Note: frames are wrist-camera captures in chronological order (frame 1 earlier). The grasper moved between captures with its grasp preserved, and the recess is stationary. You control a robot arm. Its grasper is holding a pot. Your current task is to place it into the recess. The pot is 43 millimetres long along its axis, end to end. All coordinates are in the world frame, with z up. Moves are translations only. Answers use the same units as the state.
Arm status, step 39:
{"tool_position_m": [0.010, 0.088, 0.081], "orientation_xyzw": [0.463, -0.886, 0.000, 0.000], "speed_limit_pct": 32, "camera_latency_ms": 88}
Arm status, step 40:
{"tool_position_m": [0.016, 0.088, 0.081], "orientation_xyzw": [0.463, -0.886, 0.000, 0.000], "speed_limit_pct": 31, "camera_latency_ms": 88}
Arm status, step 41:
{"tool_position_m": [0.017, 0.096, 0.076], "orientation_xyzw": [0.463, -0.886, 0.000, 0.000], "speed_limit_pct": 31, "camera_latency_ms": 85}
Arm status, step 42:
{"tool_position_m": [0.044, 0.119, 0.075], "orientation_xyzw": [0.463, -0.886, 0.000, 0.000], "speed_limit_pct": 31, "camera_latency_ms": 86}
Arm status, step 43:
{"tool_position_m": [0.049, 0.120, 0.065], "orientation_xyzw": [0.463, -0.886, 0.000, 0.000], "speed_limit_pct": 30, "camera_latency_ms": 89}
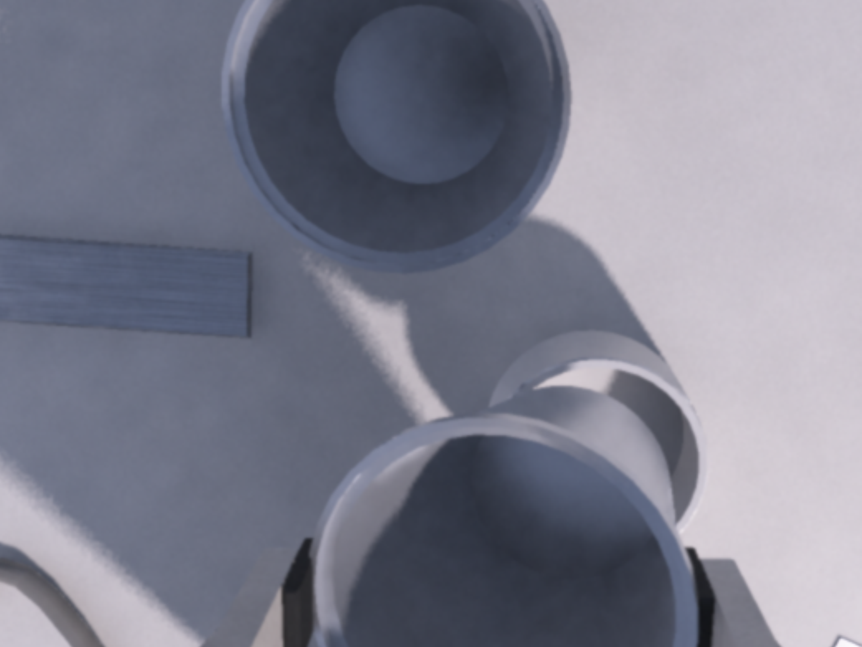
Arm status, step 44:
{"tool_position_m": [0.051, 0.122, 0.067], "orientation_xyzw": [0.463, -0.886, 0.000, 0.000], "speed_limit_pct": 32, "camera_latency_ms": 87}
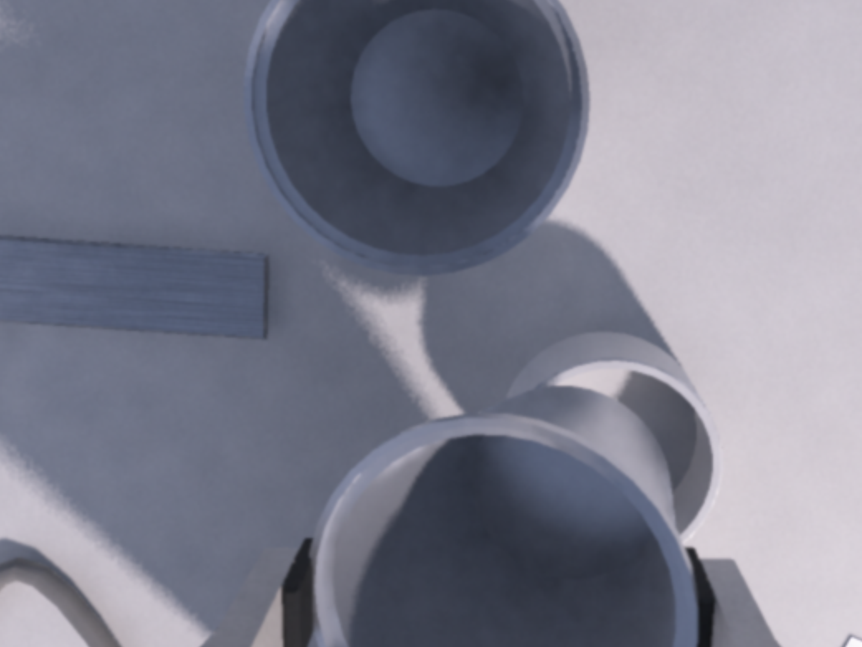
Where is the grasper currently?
[0.051, 0.122, 0.067]
